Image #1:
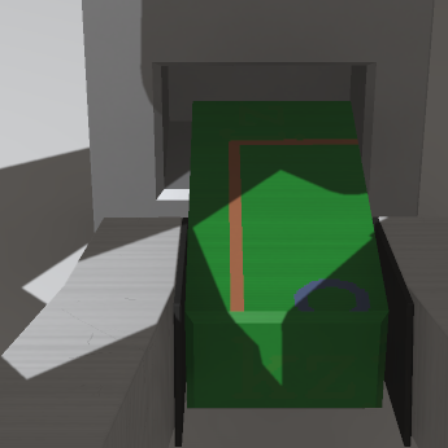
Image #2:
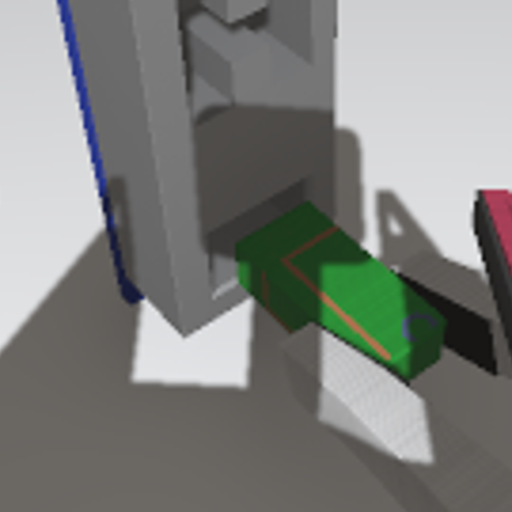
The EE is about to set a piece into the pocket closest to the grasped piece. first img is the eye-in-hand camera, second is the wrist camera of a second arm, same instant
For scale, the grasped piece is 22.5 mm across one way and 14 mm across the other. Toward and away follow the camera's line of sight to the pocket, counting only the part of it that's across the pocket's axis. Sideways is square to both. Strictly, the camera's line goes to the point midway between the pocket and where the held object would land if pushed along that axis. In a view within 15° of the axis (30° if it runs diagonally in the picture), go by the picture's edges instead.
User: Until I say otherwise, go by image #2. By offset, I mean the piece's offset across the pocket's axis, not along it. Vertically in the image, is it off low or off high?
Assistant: High

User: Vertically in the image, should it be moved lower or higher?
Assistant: Lower

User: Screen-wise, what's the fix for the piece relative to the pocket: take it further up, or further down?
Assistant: Take it further down on the screen.
